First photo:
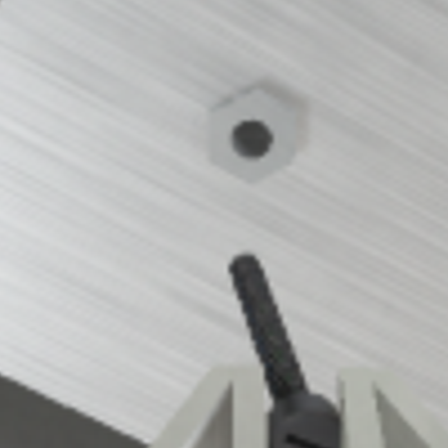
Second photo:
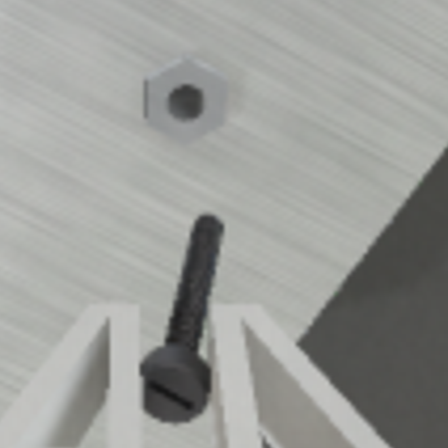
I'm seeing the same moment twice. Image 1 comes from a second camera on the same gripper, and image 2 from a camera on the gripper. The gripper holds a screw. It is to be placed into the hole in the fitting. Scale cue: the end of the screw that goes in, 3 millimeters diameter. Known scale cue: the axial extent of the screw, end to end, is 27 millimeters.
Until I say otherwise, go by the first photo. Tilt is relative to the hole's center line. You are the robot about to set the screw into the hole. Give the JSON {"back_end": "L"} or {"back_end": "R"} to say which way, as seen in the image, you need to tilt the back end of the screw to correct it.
{"back_end": "L"}

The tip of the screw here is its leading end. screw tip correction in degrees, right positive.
9

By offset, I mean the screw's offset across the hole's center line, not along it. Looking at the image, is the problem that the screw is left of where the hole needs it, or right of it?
It's left of it.
